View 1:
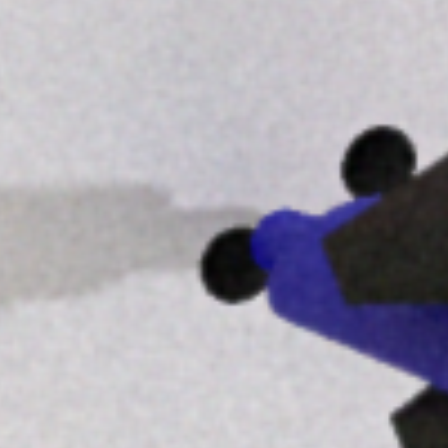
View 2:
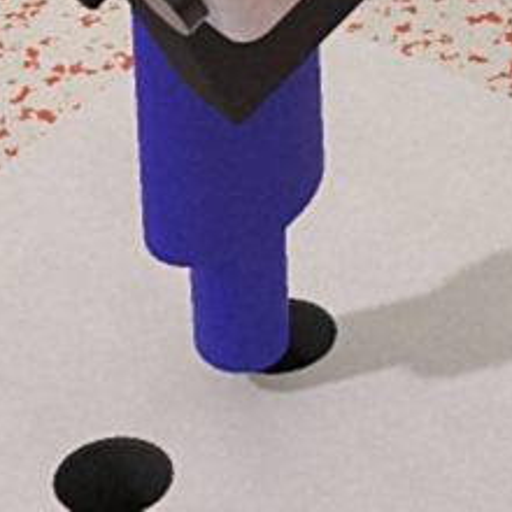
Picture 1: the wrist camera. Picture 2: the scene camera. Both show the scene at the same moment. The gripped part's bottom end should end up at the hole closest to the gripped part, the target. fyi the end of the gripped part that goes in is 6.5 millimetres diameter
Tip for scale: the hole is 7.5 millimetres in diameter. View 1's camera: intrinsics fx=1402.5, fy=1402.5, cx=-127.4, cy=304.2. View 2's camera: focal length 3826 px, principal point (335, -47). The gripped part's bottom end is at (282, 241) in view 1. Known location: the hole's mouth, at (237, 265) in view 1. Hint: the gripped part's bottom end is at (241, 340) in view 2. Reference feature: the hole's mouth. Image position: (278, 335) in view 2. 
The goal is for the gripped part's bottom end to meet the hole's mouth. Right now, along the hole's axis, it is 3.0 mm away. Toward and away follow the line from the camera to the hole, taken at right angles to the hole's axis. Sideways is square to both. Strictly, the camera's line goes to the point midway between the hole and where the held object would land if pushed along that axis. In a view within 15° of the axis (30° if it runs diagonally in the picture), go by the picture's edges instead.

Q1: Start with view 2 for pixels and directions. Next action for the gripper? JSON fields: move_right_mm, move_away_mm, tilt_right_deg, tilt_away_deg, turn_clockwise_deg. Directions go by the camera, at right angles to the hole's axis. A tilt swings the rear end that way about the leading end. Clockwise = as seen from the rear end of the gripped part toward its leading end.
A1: {"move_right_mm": 2.6, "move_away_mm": 3.6, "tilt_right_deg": -3, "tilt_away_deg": 5, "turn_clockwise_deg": 0}
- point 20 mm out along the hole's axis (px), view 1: (327, 320)
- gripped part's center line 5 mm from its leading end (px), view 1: (302, 248)
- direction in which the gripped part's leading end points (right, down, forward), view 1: [-0.10, -0.17, 0.98]
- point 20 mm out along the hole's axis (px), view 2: (249, 104)
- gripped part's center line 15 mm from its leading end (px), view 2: (233, 178)
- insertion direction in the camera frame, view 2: [0.09, 0.82, 0.57]
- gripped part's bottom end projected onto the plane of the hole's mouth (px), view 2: (246, 374)
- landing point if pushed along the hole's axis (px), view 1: (269, 234)
